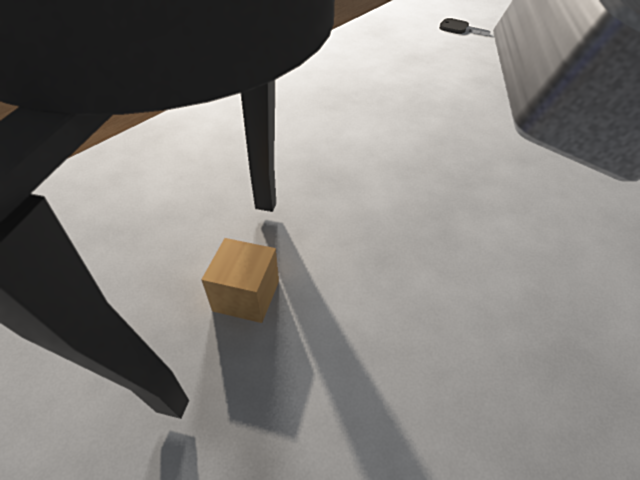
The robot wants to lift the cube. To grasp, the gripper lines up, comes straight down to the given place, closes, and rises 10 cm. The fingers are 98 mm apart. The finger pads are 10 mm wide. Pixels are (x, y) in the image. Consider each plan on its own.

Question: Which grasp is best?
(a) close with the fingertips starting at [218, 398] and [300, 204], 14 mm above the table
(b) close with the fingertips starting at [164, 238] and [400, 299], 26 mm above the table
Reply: (a)
